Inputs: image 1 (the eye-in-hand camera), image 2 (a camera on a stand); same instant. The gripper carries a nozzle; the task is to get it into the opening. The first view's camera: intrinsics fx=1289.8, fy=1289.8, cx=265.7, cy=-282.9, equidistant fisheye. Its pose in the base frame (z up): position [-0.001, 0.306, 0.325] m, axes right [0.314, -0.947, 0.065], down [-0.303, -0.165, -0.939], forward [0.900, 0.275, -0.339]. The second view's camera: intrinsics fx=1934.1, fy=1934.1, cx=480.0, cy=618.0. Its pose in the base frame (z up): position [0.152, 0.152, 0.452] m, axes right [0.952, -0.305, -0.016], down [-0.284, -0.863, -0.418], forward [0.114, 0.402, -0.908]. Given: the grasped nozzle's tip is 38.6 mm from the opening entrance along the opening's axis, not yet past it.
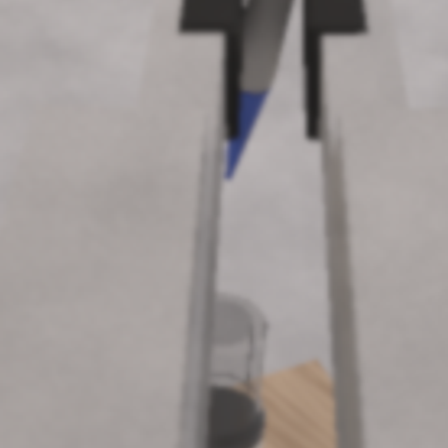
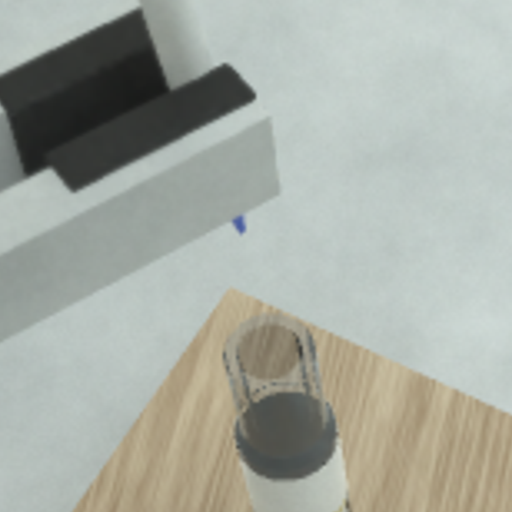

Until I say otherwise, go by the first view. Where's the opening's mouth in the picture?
(221, 322)
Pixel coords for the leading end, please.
(228, 177)
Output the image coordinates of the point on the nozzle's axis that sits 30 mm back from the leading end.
(257, 54)
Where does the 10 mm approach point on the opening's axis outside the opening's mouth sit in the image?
(223, 287)
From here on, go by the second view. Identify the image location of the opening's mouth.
(269, 351)
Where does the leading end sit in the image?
(241, 230)
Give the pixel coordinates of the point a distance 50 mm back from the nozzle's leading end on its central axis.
(190, 75)
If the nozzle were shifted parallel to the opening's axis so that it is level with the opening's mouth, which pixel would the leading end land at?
(267, 350)
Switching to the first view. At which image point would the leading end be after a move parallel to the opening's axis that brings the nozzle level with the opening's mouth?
(218, 322)
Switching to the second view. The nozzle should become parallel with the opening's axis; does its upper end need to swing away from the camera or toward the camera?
Away
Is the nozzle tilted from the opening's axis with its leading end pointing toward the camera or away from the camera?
Away
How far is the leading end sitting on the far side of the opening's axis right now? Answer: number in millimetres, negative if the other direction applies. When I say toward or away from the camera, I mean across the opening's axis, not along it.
0.4
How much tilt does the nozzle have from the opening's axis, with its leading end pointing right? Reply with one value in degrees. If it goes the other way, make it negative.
3
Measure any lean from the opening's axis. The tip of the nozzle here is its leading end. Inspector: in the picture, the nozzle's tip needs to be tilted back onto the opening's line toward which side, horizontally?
Left
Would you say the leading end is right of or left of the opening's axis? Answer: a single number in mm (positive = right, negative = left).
-0.3
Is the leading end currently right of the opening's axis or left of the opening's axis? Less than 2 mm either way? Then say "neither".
neither
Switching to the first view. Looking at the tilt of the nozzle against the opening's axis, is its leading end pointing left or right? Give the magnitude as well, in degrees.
Left, 7 degrees
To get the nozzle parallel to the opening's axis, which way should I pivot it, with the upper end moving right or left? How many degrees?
Left, 7 degrees
